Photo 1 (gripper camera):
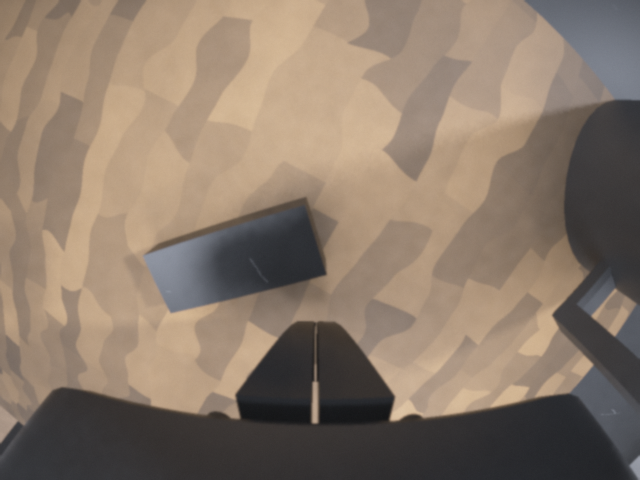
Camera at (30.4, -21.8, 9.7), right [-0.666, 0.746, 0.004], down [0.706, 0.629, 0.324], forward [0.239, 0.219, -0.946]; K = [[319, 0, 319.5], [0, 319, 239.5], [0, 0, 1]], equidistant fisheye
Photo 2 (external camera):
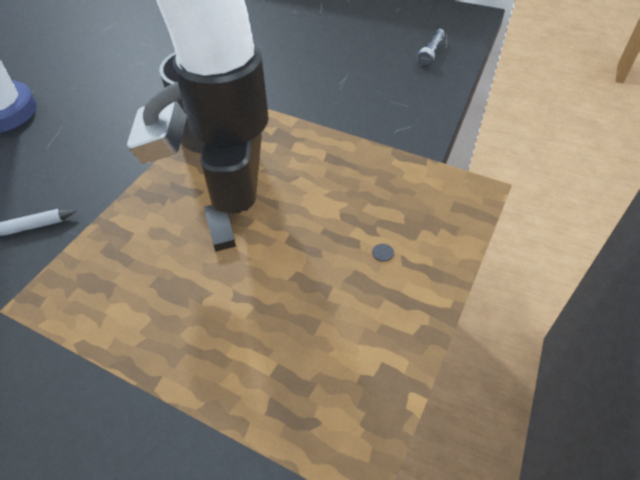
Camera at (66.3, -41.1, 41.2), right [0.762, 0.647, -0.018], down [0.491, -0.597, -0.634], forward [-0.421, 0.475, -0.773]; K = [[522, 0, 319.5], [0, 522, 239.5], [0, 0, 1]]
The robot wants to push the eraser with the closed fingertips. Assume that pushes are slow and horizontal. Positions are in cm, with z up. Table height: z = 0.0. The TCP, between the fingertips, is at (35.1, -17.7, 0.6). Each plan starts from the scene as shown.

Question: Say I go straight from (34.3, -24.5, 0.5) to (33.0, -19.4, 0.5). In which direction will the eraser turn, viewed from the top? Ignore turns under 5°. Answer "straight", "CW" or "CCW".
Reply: CW

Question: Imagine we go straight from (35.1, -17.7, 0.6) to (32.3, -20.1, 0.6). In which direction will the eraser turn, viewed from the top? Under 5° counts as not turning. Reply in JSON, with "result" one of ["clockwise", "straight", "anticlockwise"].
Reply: {"result": "anticlockwise"}

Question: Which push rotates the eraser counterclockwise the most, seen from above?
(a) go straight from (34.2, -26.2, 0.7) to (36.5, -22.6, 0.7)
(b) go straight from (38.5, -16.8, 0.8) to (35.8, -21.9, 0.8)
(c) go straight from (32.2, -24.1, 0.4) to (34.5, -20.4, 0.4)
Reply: (a)
